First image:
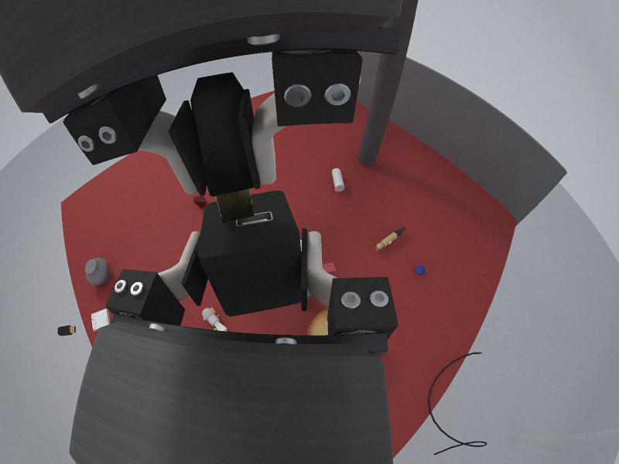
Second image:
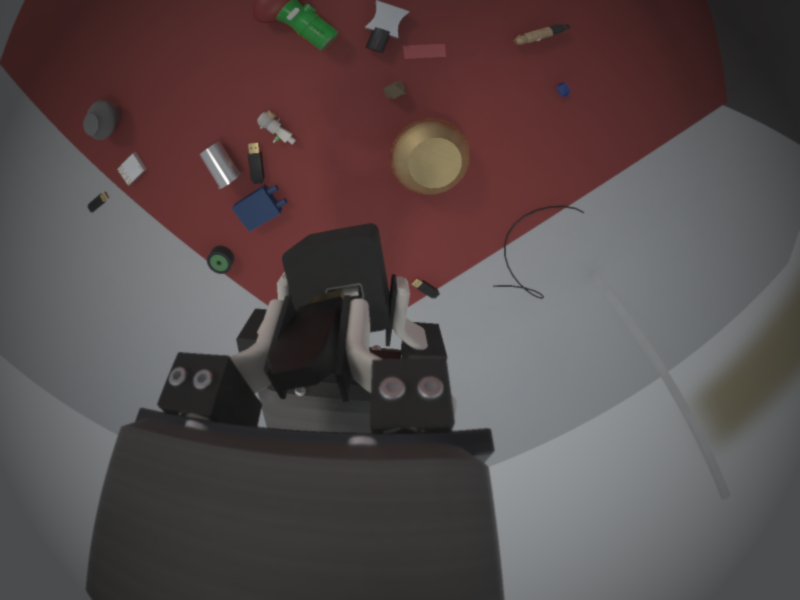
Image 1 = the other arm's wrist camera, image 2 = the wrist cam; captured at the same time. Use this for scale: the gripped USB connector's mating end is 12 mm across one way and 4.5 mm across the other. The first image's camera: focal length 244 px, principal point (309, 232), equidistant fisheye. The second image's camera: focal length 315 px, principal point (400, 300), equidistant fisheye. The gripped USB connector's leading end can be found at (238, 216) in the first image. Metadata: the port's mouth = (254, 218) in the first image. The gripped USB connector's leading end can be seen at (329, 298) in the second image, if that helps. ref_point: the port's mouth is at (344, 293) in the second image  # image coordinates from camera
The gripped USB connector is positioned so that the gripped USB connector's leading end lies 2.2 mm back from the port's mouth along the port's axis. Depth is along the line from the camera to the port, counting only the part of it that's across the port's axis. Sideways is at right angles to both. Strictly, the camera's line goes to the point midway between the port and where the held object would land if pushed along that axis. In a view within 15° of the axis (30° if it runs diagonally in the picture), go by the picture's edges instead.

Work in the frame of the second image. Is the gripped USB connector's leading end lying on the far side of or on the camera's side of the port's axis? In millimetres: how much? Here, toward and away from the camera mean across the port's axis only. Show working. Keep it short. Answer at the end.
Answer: The second image: tip at (329, 298), port at (344, 293)
The first image: tip at (238, 216), port at (254, 218)
Let g be the gap along the axis, d the offset away from the second image's camera, and s the offset to the right in the second image
s ≈ -4.7 mm
In the second image it looks 3.5 mm out along the axis: 0.38 g + 0.92 d + 0.05 s = 3.5
In the first image it looks 1.9 mm out along the axis: 0.84 g - 0.44 d - 0.32 s = 1.9
Solving: g = 2.1 mm, d = 3.2 mm
So: 3.2 mm to the far side
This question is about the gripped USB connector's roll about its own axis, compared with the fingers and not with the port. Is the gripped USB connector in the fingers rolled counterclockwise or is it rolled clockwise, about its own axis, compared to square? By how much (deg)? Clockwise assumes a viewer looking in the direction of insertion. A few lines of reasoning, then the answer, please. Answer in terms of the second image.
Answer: Across its tip, its midline runs from (314, 302) to (344, 294)
Square in the fingers, that would run from (313, 298) to (345, 298)
So it's rolled about 13° counterclockwise
So: 13° counterclockwise
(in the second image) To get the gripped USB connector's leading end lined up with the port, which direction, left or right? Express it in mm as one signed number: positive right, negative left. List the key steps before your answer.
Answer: Tip at (329, 298), port at (344, 293)
Gap along the axis ≈ 2.2 mm
Pushed straight in, it lands at (330, 296)
Its miss has a component of 12.7 px left
Scale that way ≈ 2.68 px/mm
Offset = 12.7 / 2.68 = 4.7 mm
So: +4.7
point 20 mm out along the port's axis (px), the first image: (245, 169)
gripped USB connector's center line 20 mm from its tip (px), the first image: (228, 166)
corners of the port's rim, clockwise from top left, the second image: (326, 290), (360, 284), (363, 297), (329, 303)
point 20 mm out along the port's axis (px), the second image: (336, 316)
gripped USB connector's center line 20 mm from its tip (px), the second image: (318, 322)
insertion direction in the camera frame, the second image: [-0.03, -0.37, 0.93]
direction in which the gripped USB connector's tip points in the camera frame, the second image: [-0.04, -0.37, 0.93]
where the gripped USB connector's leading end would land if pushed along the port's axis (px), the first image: (239, 221)
